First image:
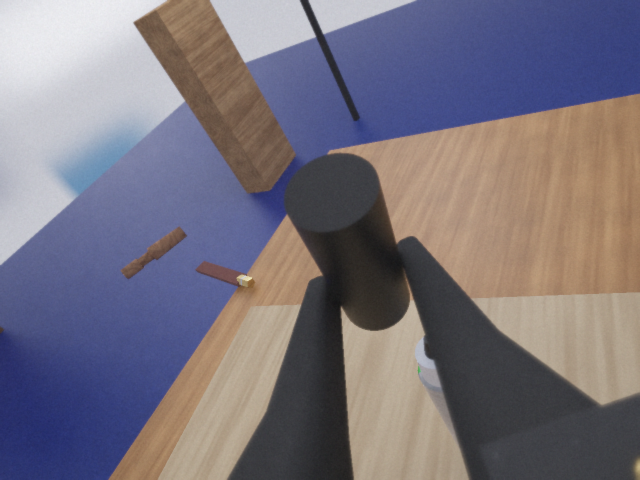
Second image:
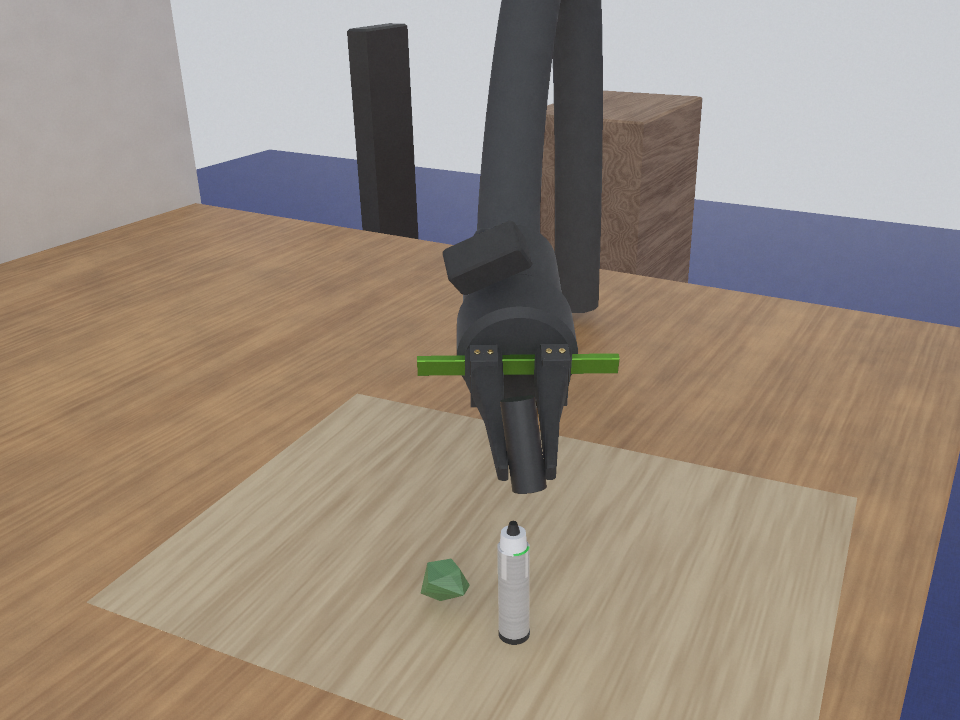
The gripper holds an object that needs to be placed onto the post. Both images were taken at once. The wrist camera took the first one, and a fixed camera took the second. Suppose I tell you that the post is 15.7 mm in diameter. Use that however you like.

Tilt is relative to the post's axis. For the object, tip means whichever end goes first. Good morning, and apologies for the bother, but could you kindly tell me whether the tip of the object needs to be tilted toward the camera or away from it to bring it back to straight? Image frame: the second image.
Away
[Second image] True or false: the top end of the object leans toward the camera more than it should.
False
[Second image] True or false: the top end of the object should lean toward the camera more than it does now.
True
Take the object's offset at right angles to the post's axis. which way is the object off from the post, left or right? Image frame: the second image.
right
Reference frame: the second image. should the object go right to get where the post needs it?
no
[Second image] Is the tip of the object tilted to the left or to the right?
The tip is tilted to the right.
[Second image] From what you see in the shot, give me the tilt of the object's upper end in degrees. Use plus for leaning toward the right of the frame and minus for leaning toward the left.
-7.4°
